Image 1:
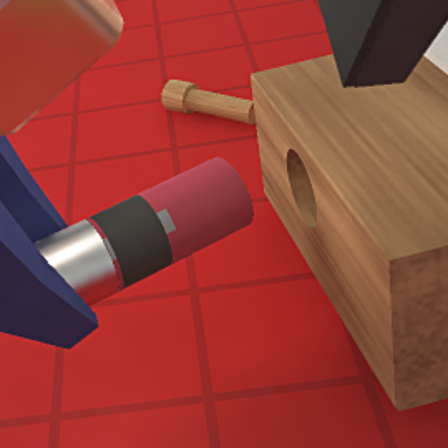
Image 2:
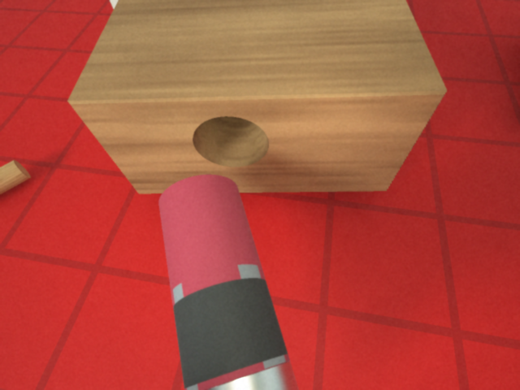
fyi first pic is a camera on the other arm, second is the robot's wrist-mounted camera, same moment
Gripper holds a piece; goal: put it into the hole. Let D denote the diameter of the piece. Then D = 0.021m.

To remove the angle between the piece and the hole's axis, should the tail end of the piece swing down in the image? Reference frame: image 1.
no
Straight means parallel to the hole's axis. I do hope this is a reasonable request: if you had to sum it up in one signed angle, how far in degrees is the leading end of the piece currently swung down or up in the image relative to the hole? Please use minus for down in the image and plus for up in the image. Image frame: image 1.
+11°
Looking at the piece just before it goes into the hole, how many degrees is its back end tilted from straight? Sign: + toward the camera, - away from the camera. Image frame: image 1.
+13°
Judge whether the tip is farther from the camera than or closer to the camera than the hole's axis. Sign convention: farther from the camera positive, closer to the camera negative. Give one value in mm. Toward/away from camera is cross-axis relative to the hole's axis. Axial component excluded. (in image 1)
+6.2
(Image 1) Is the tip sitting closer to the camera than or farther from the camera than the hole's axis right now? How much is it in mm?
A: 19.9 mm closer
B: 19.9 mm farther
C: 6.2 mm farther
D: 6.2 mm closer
C
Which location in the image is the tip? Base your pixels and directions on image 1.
(232, 190)
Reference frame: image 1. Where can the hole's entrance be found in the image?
(301, 188)
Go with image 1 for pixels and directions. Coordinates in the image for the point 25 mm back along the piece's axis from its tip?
(156, 227)
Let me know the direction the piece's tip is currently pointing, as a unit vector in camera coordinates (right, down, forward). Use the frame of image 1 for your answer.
[0.88, -0.35, 0.32]
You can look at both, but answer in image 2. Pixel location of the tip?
(199, 197)
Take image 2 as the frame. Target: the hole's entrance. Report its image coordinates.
(231, 144)
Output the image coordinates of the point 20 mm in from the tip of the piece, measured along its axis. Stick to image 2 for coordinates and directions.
(215, 268)
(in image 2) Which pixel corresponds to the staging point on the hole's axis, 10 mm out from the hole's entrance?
(228, 172)
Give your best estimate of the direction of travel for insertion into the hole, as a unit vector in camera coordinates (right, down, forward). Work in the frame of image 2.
[0.02, -0.86, 0.51]
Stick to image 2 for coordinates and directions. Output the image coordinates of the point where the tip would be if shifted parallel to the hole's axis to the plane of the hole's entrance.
(207, 146)
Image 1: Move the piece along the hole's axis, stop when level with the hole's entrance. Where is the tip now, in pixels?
(291, 176)
